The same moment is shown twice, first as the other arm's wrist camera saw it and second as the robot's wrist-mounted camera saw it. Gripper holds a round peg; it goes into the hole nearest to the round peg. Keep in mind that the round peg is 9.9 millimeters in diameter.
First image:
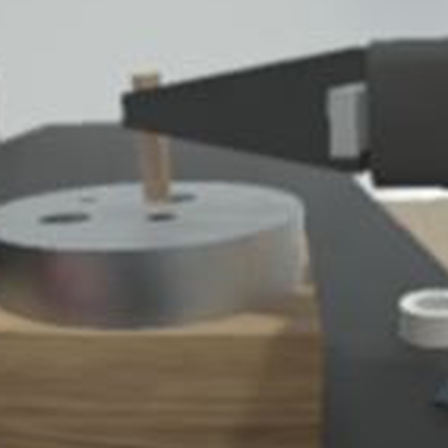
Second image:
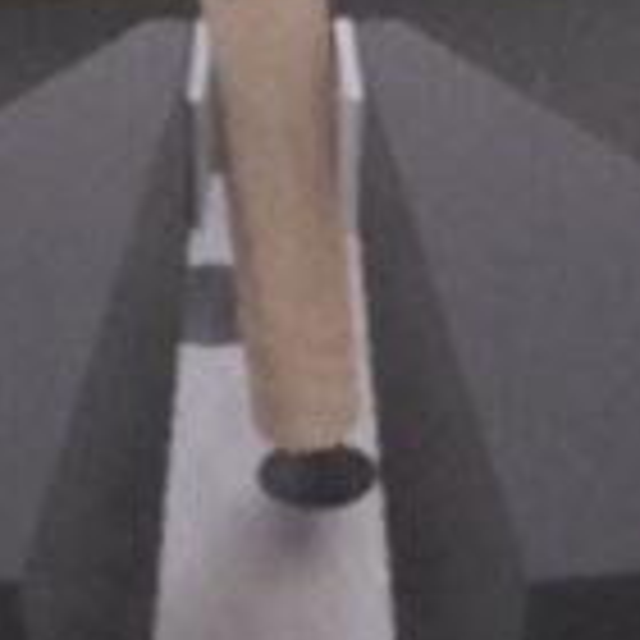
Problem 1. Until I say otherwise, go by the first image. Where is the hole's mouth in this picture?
[160, 217]
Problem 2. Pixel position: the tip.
[158, 200]
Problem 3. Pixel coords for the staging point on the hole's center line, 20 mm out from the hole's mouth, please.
[157, 159]
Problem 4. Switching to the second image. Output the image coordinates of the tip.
[307, 421]
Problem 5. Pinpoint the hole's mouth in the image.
[317, 473]
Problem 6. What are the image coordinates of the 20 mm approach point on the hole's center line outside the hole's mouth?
[320, 292]
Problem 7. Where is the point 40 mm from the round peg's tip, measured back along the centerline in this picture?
[264, 10]
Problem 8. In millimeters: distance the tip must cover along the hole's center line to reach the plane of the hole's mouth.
6.0 mm
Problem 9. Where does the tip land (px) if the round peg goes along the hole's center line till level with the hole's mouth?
[306, 472]
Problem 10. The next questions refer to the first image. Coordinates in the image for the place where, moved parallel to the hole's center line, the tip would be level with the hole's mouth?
[158, 217]
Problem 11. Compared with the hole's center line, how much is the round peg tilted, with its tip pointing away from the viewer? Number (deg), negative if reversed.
5
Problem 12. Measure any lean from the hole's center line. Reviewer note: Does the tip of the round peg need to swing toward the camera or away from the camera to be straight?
The tip needs to swing 5° toward the camera.
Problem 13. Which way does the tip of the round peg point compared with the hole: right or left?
Right
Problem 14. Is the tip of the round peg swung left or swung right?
It's swung right.
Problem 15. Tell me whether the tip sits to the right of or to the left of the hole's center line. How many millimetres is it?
left, 0.6 mm
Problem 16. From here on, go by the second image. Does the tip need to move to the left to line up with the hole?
no
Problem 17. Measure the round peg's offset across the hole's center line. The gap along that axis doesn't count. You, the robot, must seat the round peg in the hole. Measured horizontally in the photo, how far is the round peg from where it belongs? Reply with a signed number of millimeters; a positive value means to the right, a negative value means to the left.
-1.0 mm
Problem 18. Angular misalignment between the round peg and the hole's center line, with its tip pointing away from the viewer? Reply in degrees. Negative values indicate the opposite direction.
0
